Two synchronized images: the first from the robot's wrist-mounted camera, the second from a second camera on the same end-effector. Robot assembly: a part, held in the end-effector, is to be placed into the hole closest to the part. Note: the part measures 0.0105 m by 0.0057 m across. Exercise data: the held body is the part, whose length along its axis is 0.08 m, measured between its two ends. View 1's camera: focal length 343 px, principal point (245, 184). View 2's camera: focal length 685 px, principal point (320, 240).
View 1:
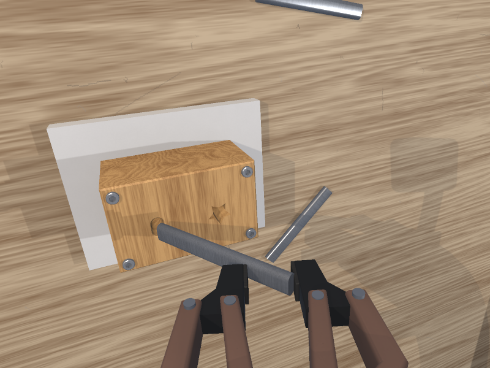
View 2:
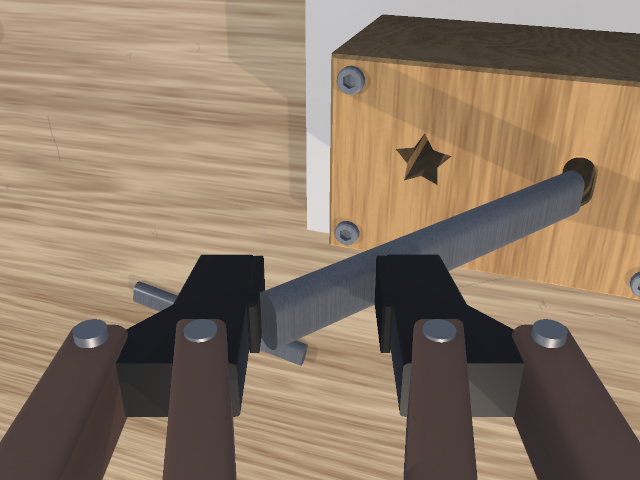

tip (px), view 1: (161, 231)
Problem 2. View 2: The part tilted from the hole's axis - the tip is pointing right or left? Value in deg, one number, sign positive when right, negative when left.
34
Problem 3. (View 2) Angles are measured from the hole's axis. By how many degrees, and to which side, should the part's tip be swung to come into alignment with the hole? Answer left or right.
34 degrees, left
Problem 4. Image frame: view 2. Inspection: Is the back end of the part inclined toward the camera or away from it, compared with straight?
The back end is inclined 4° toward the camera.
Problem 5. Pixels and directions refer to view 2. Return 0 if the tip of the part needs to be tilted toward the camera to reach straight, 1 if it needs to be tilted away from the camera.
0
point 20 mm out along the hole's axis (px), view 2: (574, 220)
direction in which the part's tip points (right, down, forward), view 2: [0.80, -0.29, 0.52]
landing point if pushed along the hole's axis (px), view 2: (571, 182)
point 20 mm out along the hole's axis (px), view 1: (163, 246)
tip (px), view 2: (571, 192)
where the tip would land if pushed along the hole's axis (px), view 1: (160, 226)
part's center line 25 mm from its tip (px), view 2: (495, 224)
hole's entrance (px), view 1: (158, 227)
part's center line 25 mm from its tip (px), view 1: (194, 245)
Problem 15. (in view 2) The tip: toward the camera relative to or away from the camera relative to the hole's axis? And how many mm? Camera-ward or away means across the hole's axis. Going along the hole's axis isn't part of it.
0.1 mm away
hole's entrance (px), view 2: (576, 182)
